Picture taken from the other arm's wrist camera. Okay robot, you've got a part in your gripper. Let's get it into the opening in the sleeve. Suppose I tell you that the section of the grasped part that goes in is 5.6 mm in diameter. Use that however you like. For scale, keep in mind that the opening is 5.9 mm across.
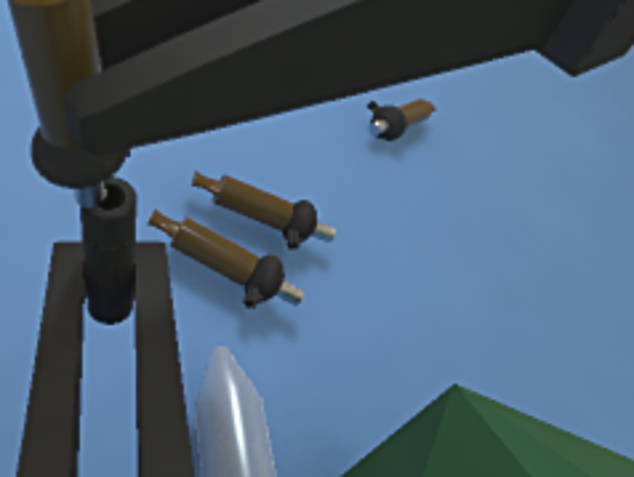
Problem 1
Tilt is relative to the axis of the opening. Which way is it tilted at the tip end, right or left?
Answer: right
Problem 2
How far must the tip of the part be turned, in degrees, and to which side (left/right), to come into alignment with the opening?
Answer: 5.8 degrees, left
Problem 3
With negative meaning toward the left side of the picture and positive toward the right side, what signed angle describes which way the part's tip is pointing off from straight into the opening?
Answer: +5.8°
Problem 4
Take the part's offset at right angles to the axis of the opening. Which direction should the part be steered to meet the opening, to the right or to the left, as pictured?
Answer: It should be steered to the right.
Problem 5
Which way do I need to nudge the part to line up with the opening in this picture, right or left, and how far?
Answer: Right, 3.3 mm
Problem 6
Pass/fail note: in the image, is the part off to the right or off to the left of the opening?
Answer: Off to the left
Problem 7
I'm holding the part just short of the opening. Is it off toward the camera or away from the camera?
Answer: It's off toward the camera.
